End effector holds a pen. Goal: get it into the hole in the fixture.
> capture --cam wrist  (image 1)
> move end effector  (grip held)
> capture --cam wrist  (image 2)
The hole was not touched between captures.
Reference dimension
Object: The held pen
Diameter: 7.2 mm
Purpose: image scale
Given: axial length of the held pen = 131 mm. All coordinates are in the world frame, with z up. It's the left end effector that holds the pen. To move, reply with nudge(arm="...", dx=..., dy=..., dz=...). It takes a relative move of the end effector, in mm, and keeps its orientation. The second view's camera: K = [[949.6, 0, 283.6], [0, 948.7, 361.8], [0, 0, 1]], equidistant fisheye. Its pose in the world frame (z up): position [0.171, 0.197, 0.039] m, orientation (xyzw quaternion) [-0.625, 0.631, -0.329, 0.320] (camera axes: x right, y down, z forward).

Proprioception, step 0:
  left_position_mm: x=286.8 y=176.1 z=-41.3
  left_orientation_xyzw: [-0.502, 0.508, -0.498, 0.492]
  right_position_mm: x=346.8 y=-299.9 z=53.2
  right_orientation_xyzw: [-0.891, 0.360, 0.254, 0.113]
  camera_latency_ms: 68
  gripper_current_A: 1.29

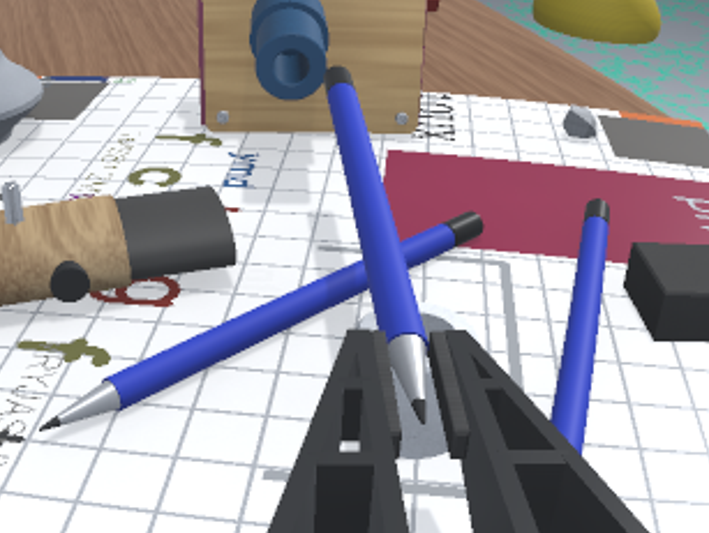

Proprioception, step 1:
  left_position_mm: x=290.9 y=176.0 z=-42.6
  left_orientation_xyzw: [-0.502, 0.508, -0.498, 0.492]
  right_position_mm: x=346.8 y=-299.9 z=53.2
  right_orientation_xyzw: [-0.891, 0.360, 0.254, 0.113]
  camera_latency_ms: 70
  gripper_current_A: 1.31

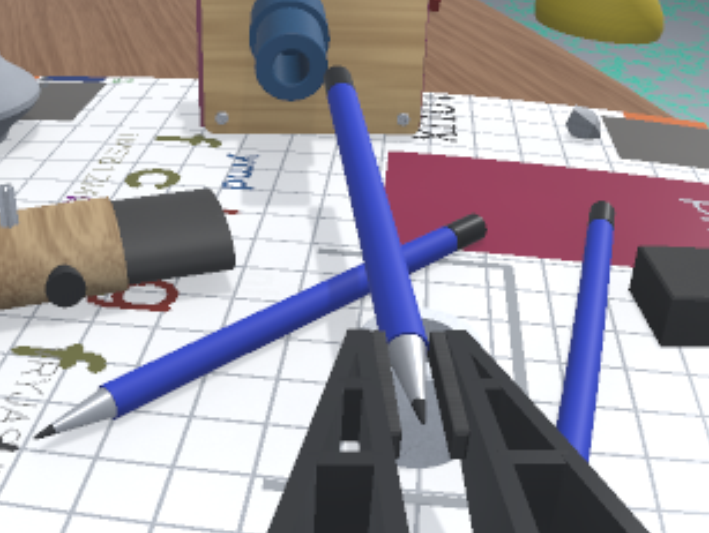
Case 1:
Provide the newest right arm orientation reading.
[-0.891, 0.360, 0.254, 0.113]
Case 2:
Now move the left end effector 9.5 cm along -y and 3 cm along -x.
nudge(arm="left", dx=-30.0, dy=-95.0, dz=0.0)
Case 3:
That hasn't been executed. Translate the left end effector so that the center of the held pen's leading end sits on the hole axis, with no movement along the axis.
nudge(arm="left", dx=0.0, dy=11.6, dz=2.3)
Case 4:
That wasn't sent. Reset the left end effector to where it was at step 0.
nudge(arm="left", dx=-4.1, dy=0.1, dz=1.3)
